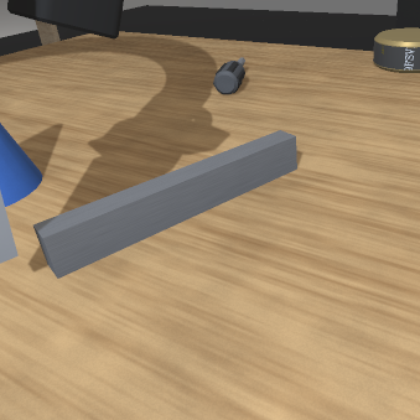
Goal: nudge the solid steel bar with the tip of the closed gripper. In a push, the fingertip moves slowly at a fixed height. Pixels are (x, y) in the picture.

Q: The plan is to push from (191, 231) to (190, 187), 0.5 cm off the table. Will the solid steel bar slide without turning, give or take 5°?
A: Yes
